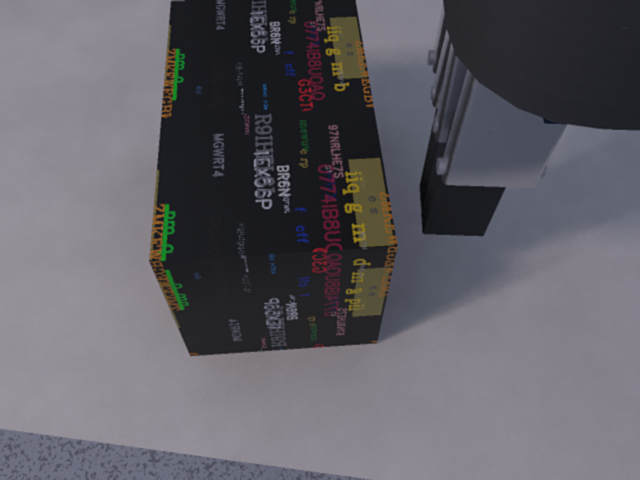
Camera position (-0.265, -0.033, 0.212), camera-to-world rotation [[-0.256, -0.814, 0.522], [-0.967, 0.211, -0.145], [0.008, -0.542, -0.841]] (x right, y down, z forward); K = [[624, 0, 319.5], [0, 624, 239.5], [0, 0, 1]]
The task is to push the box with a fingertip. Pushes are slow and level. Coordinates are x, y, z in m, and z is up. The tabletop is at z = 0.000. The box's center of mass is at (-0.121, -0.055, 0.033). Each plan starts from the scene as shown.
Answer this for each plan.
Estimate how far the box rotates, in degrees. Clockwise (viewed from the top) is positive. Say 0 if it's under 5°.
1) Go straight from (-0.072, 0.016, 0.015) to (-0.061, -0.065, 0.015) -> 35
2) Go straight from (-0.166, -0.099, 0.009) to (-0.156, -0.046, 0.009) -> 32
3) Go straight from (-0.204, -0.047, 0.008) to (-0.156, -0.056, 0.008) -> 0
